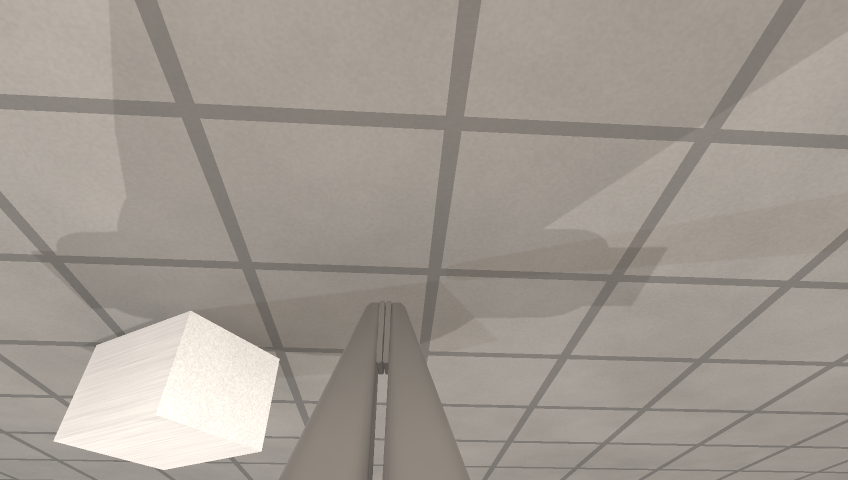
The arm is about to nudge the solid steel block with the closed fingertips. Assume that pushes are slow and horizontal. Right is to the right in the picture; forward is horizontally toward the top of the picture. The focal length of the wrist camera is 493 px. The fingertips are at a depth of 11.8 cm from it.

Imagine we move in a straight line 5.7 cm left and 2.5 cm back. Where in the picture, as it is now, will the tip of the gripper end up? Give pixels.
[188, 354]

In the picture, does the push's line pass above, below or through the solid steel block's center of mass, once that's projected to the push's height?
Above it

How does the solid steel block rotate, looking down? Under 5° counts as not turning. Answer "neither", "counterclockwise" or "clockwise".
counterclockwise

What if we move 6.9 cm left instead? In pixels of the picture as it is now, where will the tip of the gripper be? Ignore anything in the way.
[98, 308]
